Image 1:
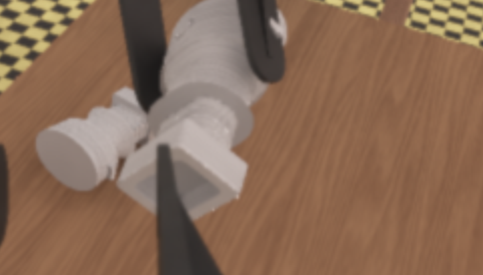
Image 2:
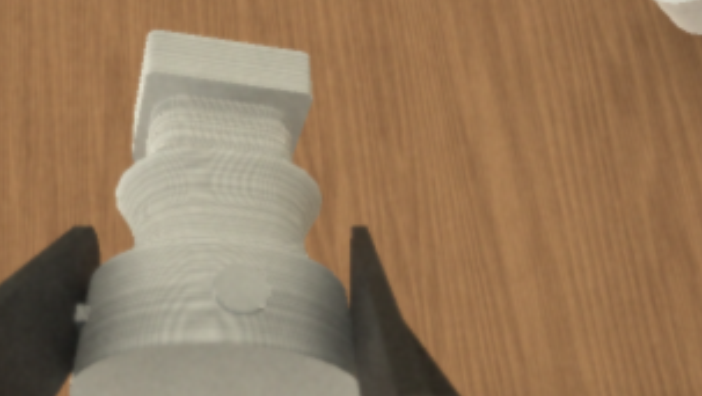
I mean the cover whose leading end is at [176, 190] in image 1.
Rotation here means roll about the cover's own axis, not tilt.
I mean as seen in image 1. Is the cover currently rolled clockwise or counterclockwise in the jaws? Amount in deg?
Counterclockwise, 14 deg

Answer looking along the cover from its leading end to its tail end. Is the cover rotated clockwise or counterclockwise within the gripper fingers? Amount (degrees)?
Counterclockwise, 14 deg

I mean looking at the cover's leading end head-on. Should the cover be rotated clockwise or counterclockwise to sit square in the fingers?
Clockwise

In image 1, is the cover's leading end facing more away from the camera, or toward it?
Toward
